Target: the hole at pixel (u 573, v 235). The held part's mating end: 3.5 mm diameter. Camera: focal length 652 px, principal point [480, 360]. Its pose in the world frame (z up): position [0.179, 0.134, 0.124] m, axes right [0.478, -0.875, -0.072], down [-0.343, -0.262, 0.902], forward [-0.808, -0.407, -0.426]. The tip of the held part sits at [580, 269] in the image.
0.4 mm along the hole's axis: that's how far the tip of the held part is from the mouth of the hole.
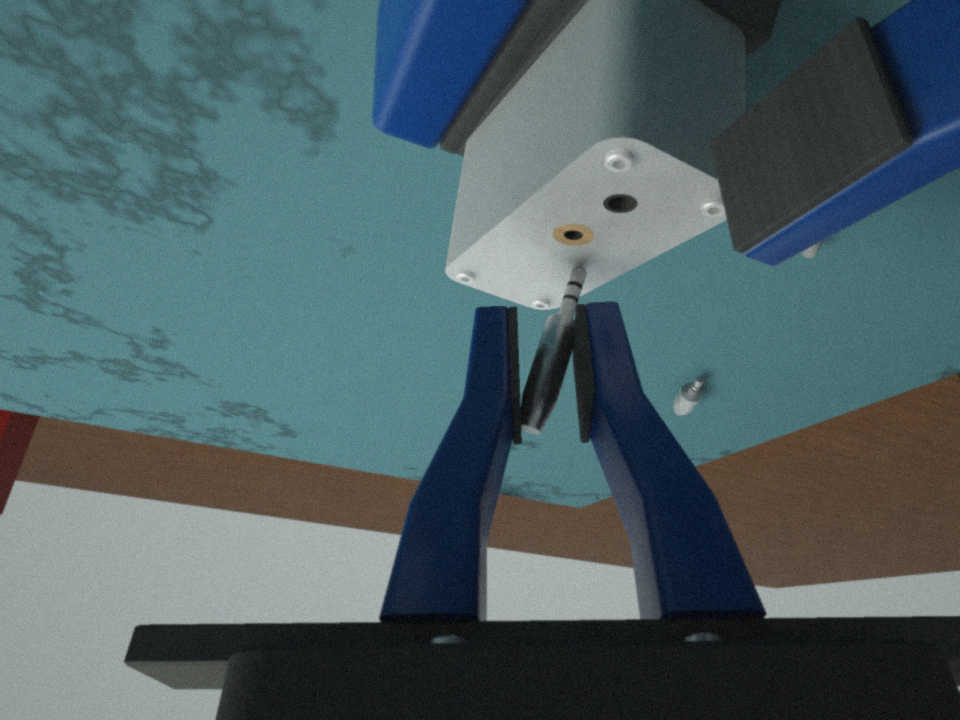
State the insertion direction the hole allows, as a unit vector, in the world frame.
[0.12, 0.00, -0.99]
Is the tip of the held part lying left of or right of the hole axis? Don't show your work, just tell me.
right
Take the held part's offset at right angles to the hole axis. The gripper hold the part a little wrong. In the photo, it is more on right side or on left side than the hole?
Right side
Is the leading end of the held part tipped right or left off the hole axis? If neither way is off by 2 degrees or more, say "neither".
right
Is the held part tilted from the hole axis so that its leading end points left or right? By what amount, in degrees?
right, 11 degrees
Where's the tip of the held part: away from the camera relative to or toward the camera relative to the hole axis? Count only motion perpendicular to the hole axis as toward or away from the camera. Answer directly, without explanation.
away
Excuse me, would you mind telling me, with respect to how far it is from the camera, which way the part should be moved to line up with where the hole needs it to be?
Nearer the camera
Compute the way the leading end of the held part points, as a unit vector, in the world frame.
[0.17, -0.19, -0.97]
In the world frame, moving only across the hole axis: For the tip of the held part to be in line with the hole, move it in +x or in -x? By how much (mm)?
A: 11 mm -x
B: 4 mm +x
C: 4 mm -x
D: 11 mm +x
D
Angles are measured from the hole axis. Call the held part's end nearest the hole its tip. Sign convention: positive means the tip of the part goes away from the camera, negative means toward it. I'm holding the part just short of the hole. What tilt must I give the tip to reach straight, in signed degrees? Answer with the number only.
-3
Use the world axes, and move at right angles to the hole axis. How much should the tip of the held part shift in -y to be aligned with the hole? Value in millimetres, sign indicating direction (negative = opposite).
-10
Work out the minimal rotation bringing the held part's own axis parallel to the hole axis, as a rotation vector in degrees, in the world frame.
[11, 3, 1]
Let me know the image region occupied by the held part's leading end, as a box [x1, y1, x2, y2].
[574, 266, 585, 272]
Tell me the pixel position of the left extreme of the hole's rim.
[563, 234]
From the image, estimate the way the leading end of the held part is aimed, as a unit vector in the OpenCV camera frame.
[0.32, -0.88, 0.35]
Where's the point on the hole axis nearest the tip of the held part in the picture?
[573, 236]
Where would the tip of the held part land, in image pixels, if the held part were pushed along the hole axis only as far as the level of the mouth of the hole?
[580, 268]
